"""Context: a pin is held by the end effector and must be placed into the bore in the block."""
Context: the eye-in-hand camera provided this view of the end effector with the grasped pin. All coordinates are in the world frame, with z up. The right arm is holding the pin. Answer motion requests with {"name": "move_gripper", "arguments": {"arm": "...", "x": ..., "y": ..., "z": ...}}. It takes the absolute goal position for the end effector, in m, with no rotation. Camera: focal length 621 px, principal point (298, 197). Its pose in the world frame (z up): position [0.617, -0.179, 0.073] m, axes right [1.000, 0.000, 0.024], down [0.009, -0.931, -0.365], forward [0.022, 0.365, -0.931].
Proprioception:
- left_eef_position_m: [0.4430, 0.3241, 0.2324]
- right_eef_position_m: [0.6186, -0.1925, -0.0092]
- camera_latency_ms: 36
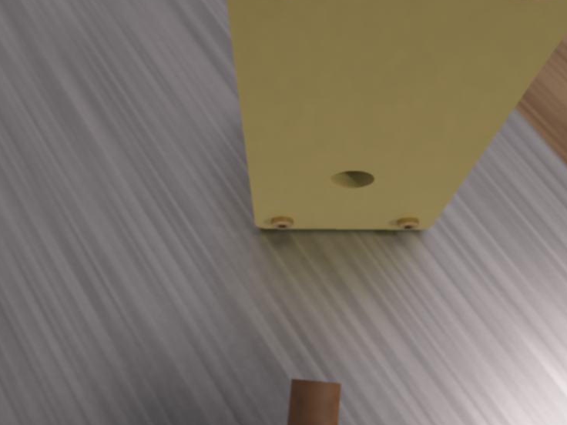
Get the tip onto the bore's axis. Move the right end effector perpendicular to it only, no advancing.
{"name": "move_gripper", "arguments": {"arm": "right", "x": 0.6259, "y": -0.1925, "z": -0.0289}}
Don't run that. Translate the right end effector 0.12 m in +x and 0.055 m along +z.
{"name": "move_gripper", "arguments": {"arm": "right", "x": 0.7386, "y": -0.1925, "z": 0.0458}}
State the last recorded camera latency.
36 ms
